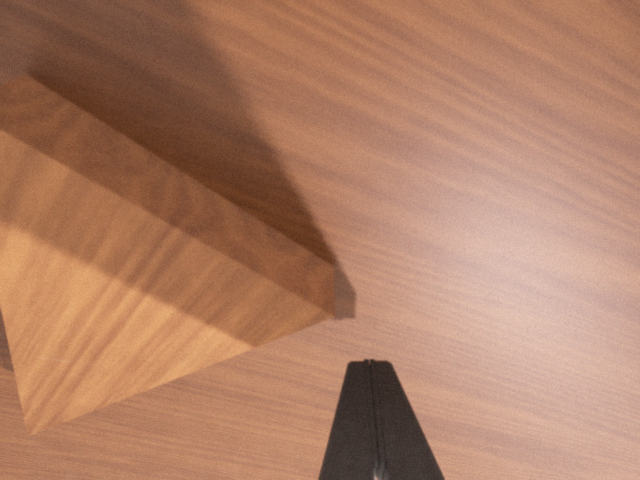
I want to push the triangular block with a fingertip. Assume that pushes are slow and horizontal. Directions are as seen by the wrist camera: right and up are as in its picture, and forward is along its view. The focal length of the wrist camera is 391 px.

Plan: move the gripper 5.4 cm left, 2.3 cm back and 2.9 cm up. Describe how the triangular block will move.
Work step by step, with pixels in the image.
The push goes from (368, 369) to (146, 276).
In the image, it goes mostly left.
The center of mass is at (125, 300). Projected to the push's height, it's at (118, 314).
The push's line passes above the center of mass.
Pushing left, above the center of mass, turns it counterclockwise.
Answer: It slides, and turns counterclockwise by about 30° (seen from above).

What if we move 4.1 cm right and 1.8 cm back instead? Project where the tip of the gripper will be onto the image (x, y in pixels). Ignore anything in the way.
(546, 394)

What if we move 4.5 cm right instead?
(524, 369)

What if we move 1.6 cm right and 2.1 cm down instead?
(422, 441)

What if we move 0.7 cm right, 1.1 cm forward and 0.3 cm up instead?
(386, 347)

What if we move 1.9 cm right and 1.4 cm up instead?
(434, 322)
